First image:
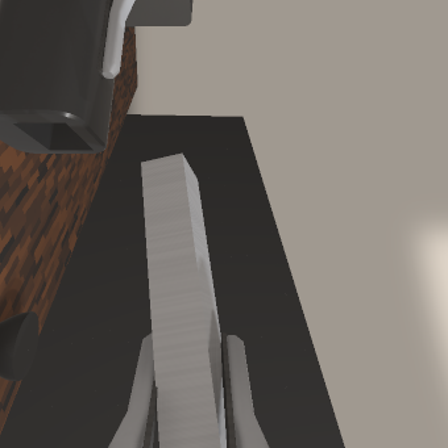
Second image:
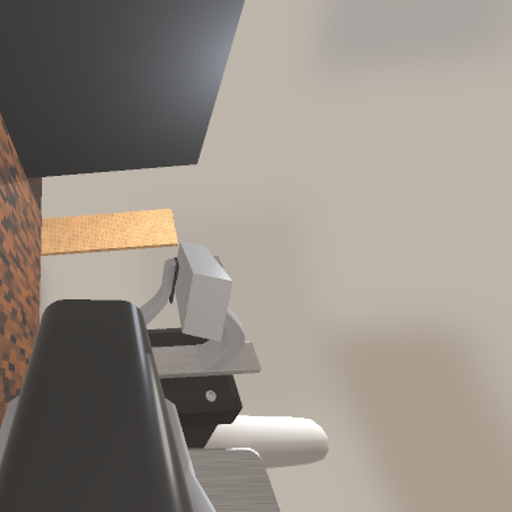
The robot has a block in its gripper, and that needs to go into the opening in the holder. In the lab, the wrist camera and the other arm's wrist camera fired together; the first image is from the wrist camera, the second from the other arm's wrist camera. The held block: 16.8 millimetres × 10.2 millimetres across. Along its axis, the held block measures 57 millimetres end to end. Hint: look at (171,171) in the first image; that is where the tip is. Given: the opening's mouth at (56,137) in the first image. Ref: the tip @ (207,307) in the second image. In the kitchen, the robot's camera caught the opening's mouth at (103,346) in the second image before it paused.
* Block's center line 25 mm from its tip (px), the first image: (182,272)
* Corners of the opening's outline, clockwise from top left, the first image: (12,123), (65,122), (93,150), (49,150)
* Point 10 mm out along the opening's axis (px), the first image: (49,177)
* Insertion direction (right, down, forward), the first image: [0.01, -0.93, 0.37]
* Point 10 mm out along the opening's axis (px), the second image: (103,325)
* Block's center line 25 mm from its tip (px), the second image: (197,283)
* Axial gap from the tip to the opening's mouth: 6 mm
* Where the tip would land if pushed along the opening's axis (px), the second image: (214,319)
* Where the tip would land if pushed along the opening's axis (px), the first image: (172,148)

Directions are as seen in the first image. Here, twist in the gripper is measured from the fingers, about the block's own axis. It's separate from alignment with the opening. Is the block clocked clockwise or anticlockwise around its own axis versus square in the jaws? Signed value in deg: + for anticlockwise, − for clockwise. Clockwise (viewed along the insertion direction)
13

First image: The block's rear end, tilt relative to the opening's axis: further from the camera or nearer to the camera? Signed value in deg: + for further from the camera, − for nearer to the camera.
-11

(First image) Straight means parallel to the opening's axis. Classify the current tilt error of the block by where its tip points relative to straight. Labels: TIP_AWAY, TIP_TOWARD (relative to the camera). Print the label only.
TIP_AWAY

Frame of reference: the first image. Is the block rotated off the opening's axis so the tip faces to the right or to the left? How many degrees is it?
7° left

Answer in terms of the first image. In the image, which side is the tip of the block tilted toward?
Left

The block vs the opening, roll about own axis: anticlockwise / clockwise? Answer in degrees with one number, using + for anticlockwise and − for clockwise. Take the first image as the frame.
8
